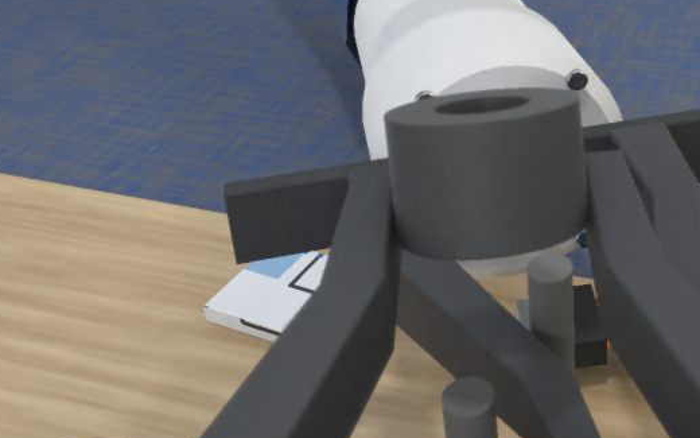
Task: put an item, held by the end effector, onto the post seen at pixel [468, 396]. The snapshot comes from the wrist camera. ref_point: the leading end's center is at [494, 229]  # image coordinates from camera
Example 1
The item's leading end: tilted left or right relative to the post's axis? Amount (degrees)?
Right, 1°
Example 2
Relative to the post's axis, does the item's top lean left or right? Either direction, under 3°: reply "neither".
neither
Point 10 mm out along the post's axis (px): [463, 342]
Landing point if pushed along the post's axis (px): [501, 343]
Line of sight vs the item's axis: 74°
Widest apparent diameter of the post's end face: 54 px
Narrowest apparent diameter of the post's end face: 40 px
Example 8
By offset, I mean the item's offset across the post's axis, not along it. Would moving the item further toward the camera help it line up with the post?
Yes
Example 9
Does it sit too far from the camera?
Yes.
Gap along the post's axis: 20.8 mm
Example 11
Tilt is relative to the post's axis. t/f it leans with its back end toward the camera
false
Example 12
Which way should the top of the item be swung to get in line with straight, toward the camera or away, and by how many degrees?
Toward the camera, 21°
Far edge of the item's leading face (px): [492, 204]
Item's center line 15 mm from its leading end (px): [484, 121]
